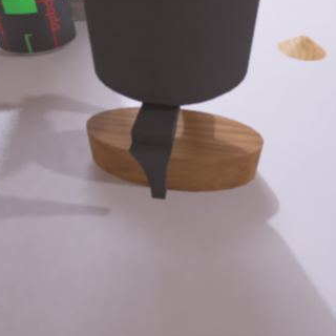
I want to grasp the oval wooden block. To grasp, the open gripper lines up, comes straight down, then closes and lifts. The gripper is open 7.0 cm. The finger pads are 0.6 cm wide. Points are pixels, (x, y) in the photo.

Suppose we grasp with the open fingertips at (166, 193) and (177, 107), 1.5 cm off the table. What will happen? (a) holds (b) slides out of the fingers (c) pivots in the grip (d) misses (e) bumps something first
a
